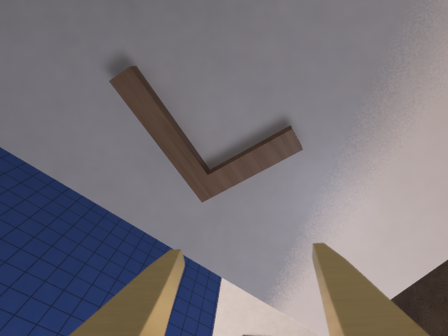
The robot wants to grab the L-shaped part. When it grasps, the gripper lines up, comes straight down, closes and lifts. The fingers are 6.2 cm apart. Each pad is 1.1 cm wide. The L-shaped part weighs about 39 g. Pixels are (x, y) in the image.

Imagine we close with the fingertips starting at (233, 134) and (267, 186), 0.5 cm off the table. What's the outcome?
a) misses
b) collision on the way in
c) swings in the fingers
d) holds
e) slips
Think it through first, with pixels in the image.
Way in: clear.
The fingers overlap it by 0.8 cm from their tips.
Width at the pads: 2.1 cm
Once gripped, the pads press on it head-on.
Weight: about 39 g
Center of mass: (206, 148), 4.3 cm horizontally from the middle of where it's gripped
The pads can hold that.
Answer: d
